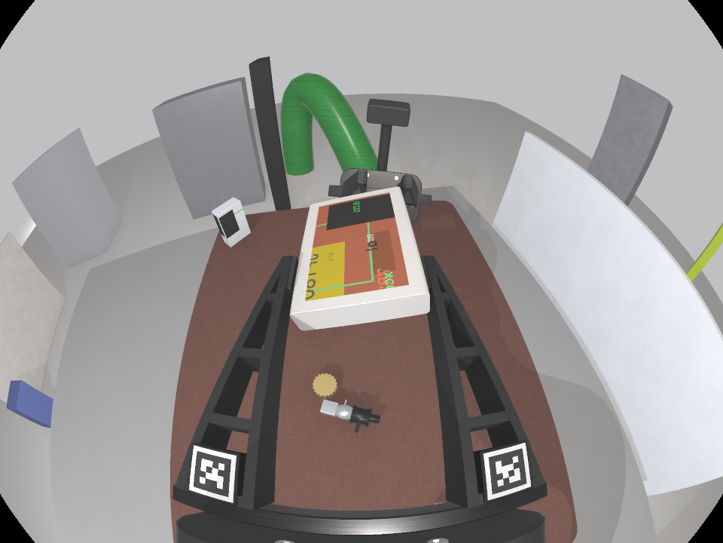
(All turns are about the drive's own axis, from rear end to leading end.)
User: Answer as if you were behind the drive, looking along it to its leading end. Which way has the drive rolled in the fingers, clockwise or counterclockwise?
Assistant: Counterclockwise
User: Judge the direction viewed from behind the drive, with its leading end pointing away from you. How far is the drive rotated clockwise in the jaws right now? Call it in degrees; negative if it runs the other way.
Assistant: -13
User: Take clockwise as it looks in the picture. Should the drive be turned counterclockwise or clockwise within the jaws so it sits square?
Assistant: Clockwise
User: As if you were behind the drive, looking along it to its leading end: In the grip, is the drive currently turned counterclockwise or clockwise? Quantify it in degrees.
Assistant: Counterclockwise, 13 deg
